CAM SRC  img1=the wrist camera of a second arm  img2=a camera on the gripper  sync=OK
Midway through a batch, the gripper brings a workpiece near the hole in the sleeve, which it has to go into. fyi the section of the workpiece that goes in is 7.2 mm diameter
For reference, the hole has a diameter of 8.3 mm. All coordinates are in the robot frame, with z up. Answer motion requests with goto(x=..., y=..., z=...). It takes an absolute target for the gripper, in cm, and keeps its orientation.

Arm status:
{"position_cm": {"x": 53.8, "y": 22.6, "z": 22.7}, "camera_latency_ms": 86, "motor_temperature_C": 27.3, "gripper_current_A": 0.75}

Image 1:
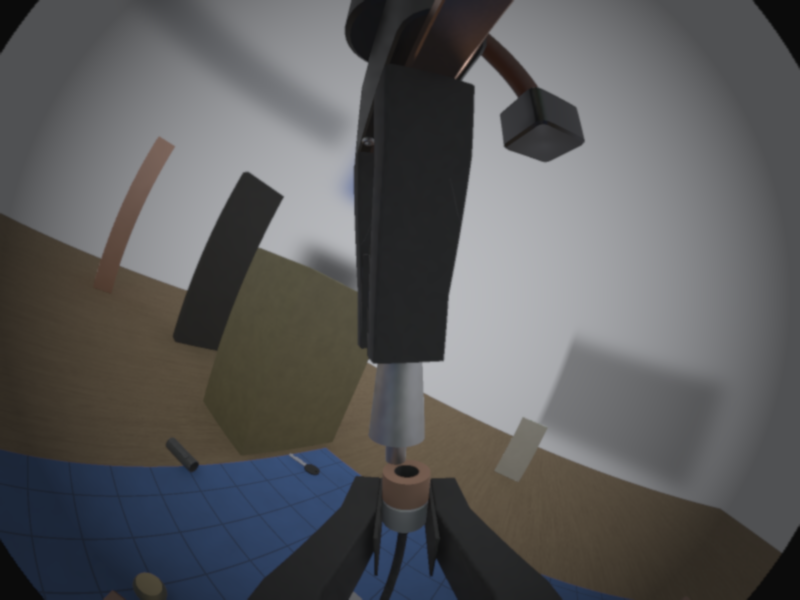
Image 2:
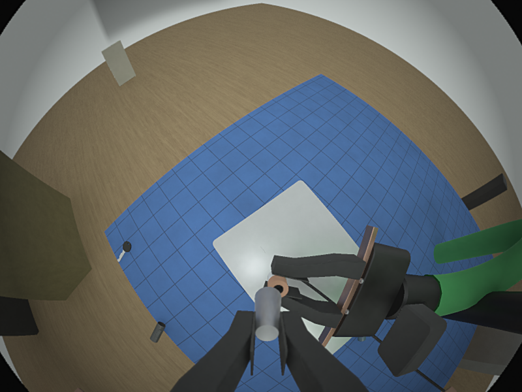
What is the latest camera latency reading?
86 ms
